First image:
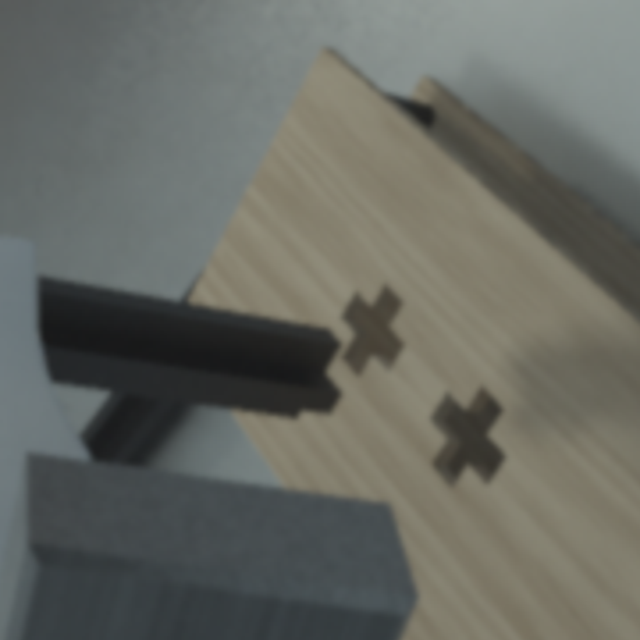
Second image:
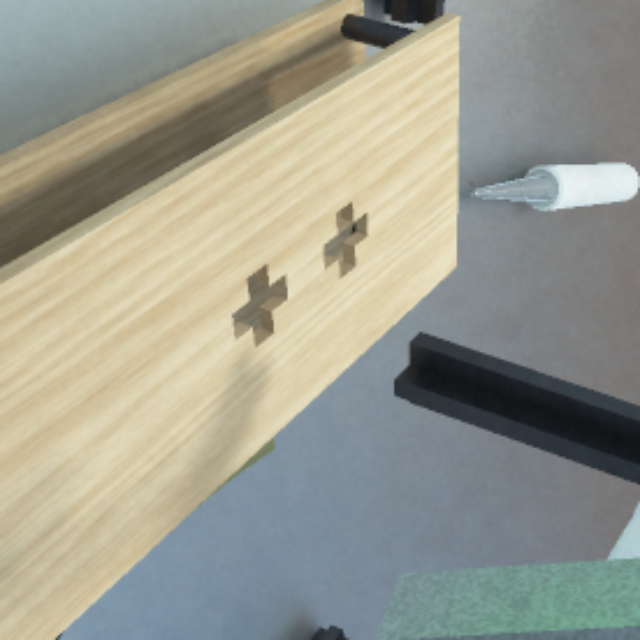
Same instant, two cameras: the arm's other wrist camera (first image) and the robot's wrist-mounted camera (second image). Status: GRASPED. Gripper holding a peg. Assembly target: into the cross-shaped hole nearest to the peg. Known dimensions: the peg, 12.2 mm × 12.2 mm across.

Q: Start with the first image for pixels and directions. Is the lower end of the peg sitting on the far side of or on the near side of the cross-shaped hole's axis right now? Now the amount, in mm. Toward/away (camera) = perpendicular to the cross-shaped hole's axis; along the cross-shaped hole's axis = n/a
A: 0 mm
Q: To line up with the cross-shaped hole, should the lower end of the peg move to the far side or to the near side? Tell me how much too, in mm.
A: 0 mm
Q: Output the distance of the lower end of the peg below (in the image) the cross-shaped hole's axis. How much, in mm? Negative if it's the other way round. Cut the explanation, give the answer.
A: -5
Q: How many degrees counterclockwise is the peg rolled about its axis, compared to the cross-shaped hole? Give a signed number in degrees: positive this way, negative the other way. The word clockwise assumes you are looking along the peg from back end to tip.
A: -1
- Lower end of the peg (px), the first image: (313, 374)
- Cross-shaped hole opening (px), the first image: (466, 437)
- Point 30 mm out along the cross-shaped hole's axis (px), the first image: (291, 410)
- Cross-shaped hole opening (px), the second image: (261, 306)
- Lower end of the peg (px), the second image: (414, 367)
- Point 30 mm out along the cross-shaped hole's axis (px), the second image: (420, 361)
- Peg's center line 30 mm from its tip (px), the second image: (582, 426)
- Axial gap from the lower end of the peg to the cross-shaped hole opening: 27 mm
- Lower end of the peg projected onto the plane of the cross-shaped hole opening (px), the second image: (273, 318)
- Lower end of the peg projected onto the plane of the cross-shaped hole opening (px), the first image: (470, 400)
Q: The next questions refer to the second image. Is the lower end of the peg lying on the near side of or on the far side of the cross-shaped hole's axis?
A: Far side
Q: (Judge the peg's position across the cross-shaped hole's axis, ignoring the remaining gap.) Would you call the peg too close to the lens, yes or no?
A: No
